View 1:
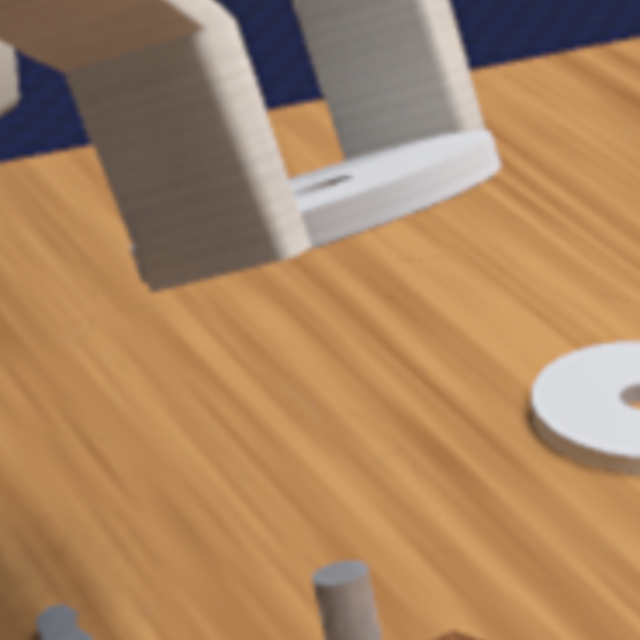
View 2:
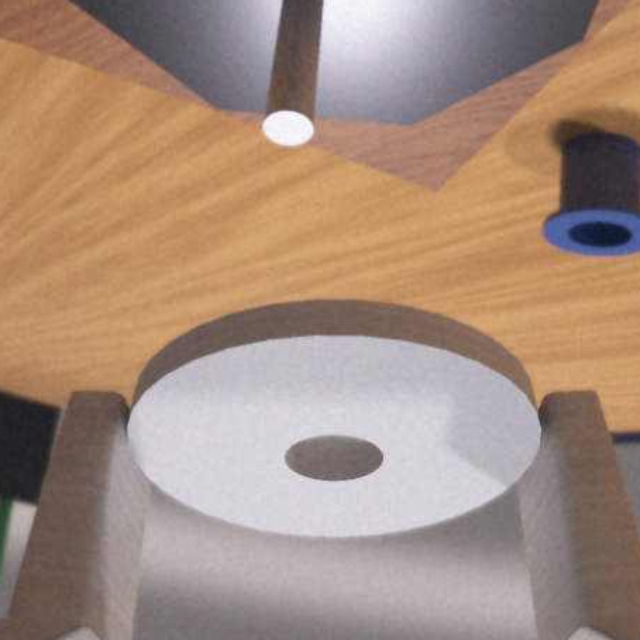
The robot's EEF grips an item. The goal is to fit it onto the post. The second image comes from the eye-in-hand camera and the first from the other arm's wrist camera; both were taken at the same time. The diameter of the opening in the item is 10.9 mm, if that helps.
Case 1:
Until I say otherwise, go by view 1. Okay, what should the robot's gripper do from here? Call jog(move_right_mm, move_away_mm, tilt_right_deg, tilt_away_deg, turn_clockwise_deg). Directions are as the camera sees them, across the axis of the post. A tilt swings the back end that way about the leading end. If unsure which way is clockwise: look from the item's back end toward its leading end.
jog(-6.0, -6.3, 7, -7, 0)
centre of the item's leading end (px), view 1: [321, 223]
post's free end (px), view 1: [339, 572]
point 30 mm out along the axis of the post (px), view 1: [294, 343]
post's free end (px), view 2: [288, 128]
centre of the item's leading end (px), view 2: [334, 425]
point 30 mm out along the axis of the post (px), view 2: [267, 316]
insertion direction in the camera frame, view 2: [0.05, -0.82, 0.56]
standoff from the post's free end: 42.4 mm
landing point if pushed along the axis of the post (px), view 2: [347, 140]
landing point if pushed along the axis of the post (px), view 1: [383, 544]
